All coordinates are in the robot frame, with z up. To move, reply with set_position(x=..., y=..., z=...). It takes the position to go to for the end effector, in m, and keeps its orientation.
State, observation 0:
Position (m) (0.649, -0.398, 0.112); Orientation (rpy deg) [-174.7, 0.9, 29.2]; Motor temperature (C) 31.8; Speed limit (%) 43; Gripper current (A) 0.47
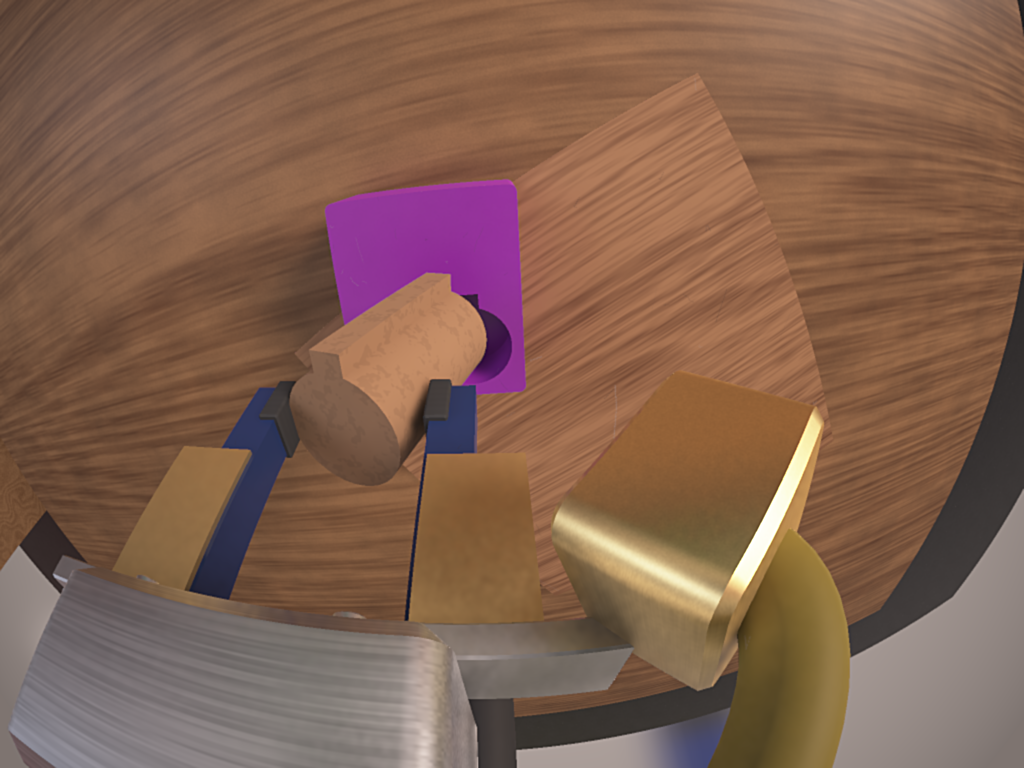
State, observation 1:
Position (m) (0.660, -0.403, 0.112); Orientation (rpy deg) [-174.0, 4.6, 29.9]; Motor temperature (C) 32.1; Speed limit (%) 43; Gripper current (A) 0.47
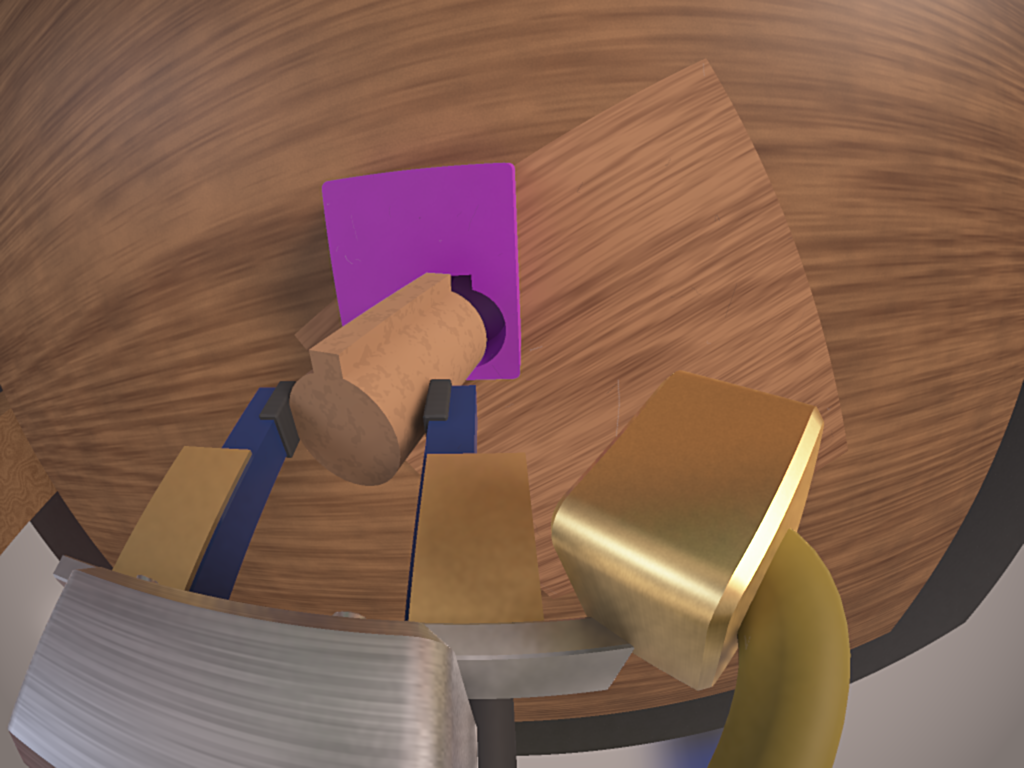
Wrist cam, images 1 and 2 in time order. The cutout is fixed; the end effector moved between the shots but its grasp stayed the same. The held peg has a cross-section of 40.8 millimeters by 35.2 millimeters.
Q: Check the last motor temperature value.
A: 32.1 C
